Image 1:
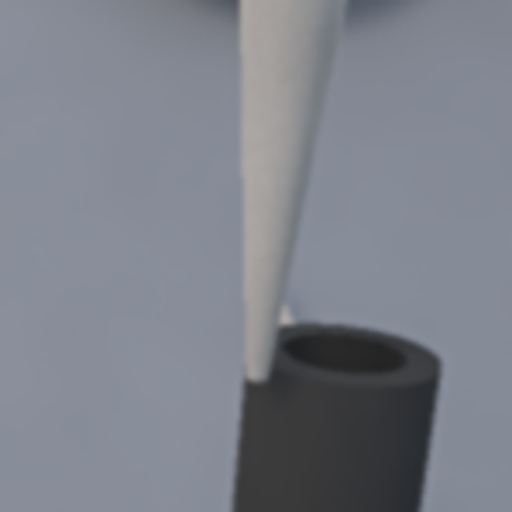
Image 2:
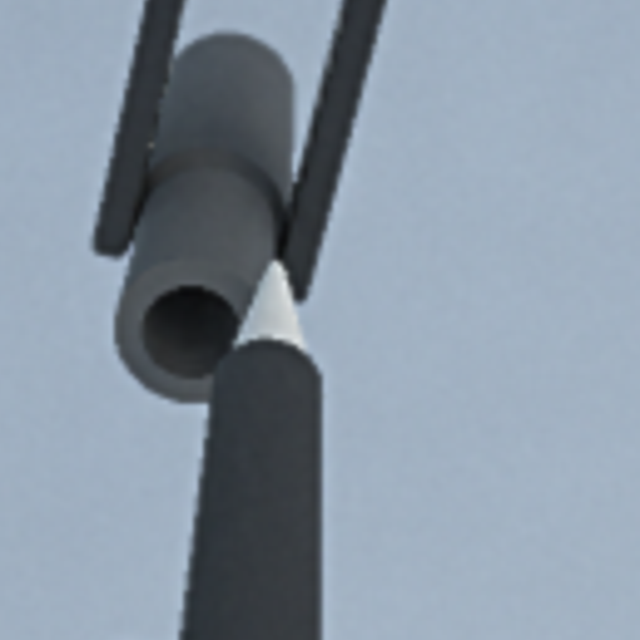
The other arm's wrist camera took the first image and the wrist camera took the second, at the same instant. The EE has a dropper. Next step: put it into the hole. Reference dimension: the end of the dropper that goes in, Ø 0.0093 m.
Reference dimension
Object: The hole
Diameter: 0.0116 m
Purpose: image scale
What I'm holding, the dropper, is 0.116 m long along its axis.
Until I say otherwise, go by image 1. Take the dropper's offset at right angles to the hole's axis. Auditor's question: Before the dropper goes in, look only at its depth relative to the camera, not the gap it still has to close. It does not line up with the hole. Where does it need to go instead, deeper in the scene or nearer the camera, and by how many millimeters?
Deeper in the scene, 10.0 mm
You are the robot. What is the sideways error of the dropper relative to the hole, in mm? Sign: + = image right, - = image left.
-7.5 mm
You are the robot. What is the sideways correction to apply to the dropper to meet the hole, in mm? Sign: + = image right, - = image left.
+7.5 mm
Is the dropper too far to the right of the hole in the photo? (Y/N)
N
